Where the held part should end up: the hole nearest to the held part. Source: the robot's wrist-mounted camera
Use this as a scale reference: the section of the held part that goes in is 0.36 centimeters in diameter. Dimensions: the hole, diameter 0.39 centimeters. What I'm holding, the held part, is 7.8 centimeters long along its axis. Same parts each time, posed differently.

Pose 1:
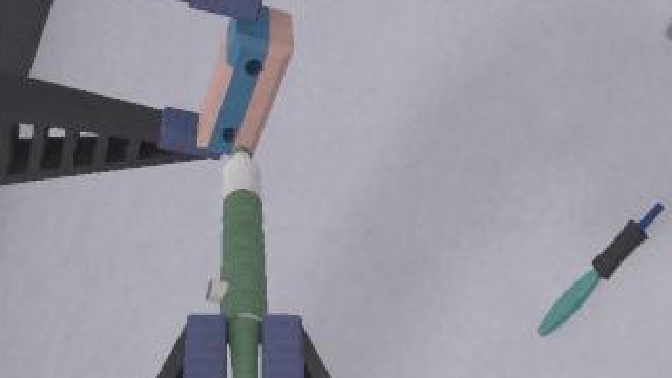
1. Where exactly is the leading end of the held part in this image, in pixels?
[241, 153]
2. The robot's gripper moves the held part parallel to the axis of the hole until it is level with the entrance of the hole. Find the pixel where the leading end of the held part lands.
[242, 88]

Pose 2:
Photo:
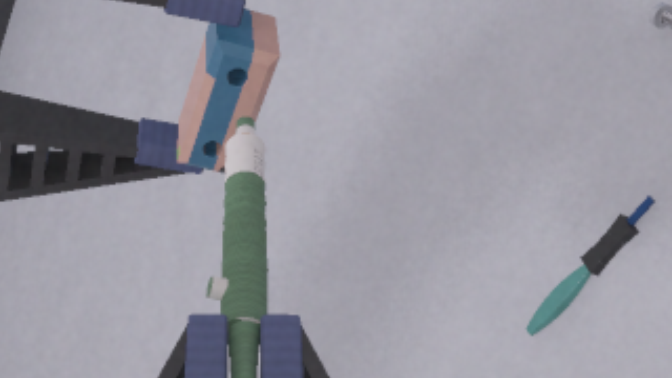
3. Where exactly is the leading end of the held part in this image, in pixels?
[245, 123]
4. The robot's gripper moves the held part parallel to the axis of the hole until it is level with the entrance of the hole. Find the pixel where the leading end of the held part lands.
[243, 94]

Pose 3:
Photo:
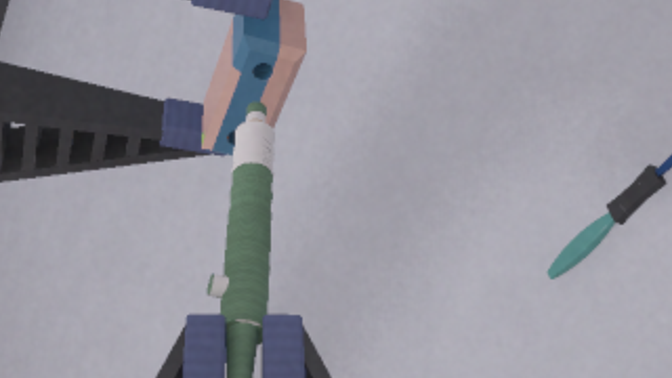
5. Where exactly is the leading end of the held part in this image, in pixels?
[256, 108]
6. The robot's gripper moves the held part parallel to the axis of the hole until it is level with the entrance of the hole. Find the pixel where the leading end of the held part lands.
[256, 71]

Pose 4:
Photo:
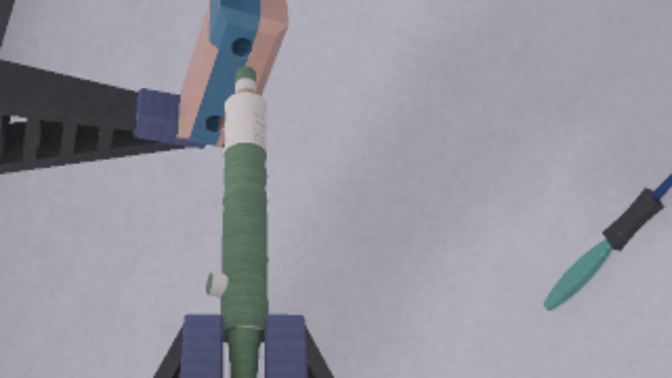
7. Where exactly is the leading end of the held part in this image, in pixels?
[245, 72]
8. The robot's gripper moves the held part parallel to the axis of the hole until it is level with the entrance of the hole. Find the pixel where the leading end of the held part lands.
[245, 56]

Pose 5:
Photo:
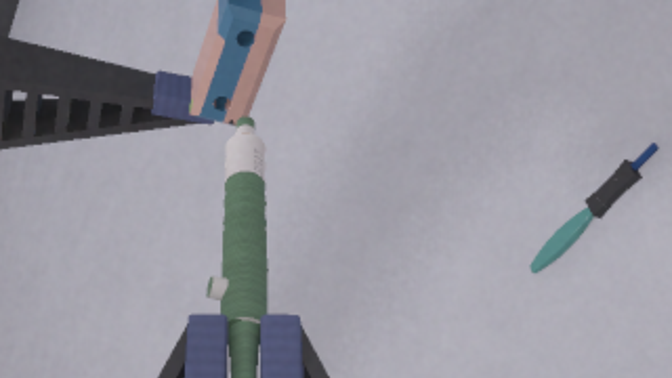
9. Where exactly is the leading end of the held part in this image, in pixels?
[245, 123]
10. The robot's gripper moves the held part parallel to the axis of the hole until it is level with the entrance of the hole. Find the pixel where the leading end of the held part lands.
[246, 39]
